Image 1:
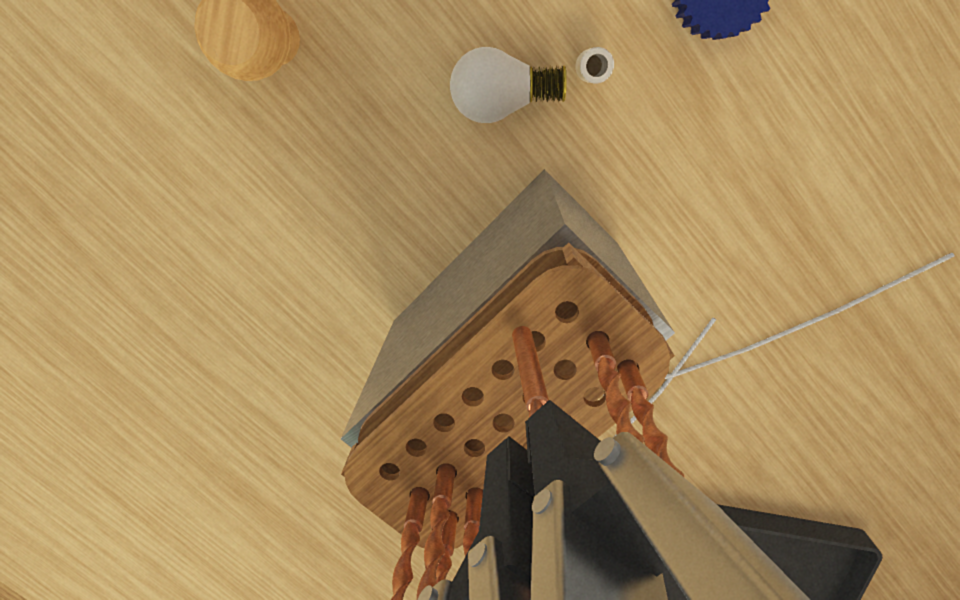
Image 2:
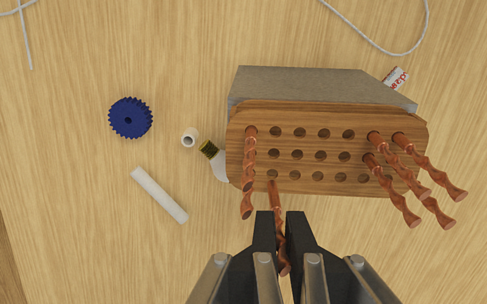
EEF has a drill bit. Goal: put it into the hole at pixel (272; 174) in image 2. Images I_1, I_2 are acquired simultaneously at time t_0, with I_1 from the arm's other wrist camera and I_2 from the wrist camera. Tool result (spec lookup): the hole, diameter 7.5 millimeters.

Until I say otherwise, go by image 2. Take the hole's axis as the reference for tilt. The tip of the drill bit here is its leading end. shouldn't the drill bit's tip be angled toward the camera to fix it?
yes

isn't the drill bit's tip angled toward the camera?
no

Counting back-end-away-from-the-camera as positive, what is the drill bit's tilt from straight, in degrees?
-8.2 degrees

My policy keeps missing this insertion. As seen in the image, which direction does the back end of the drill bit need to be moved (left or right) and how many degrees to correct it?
Left, 1.9 degrees

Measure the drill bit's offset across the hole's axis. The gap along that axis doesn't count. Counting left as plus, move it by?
-0.7 mm

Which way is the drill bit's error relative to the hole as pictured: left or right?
Left

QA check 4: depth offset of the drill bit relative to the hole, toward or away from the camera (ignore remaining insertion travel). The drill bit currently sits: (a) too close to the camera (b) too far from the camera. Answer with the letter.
b

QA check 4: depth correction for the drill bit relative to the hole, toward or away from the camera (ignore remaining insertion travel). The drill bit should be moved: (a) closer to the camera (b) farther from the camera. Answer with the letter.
a
